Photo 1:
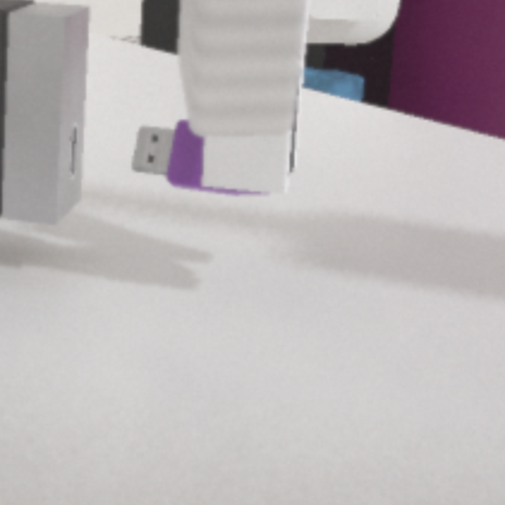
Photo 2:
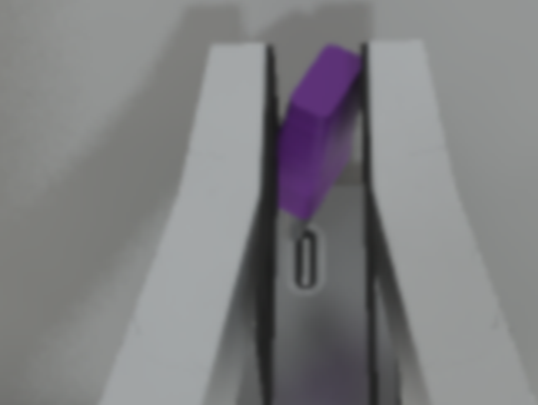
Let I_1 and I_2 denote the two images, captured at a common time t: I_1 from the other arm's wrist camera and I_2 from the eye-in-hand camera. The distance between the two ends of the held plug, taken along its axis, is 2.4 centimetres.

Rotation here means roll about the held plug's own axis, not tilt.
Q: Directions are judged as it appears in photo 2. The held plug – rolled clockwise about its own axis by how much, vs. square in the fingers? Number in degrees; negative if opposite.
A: 26
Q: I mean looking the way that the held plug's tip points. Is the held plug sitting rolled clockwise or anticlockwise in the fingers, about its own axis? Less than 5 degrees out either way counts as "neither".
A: clockwise
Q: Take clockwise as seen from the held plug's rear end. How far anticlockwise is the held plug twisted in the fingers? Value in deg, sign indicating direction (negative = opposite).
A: -26
